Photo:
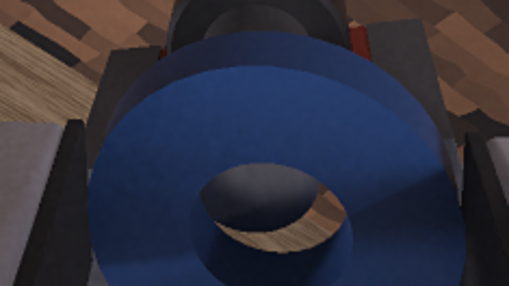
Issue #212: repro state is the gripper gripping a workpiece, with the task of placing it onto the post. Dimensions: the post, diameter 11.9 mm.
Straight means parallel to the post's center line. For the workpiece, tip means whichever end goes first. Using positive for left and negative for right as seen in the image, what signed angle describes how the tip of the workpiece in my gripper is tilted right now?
-2.5°
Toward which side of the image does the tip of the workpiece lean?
Right
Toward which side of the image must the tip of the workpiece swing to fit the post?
Left
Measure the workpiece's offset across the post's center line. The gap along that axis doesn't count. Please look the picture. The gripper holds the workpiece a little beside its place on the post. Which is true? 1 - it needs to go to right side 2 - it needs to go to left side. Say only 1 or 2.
2
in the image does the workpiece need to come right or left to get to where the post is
left
